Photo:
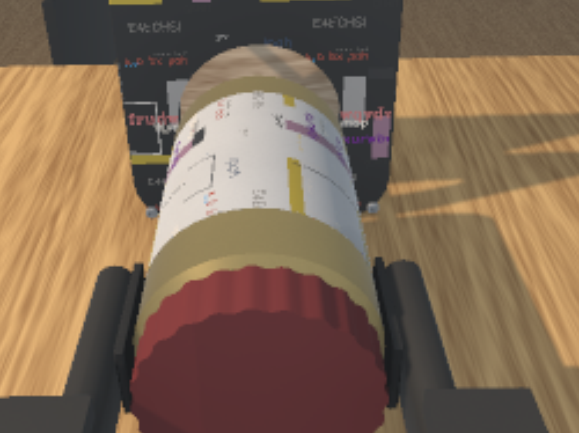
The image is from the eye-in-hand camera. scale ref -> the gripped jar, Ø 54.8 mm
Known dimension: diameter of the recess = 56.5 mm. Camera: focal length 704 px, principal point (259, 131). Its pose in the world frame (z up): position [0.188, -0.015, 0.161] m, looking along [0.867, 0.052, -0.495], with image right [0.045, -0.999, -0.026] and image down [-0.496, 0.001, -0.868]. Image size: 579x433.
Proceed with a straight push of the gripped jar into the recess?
Yes. It's lined up and straight, so guide it straight in.

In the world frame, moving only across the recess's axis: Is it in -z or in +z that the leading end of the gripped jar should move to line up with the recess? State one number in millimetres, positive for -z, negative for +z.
0.0

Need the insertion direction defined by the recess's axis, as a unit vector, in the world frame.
[1.00, 0.05, 0.00]

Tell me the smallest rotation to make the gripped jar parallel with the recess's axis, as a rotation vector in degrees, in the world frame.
[0, 0, 0]

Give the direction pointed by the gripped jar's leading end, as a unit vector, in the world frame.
[1.00, 0.05, 0.00]
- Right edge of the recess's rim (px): (340, 120)
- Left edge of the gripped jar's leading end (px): (180, 149)
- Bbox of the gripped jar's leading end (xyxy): [180, 79, 337, 213]
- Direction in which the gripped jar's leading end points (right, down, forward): [0.00, -0.50, 0.87]
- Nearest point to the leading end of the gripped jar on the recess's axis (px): (259, 149)
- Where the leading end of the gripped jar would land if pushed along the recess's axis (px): (259, 120)
